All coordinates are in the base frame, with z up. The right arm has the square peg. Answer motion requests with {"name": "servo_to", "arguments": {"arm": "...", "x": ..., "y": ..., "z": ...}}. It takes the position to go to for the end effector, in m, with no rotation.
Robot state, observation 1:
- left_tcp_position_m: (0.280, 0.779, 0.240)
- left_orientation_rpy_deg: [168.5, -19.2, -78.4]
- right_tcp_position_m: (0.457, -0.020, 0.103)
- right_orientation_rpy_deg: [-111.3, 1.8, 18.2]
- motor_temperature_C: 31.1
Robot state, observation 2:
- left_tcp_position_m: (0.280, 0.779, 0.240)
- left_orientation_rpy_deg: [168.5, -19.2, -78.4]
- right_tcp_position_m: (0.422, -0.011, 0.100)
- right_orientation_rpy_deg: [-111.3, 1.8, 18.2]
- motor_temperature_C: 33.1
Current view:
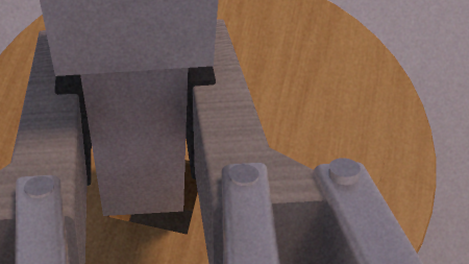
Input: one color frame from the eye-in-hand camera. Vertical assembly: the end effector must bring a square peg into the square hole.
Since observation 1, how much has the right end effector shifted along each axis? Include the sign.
(-0.035, 0.009, -0.003)

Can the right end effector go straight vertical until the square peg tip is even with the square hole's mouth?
{"name": "servo_to", "arguments": {"arm": "right", "x": 0.422, "y": -0.011, "z": 0.092}}

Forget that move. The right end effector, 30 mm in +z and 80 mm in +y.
{"name": "servo_to", "arguments": {"arm": "right", "x": 0.422, "y": 0.069, "z": 0.130}}
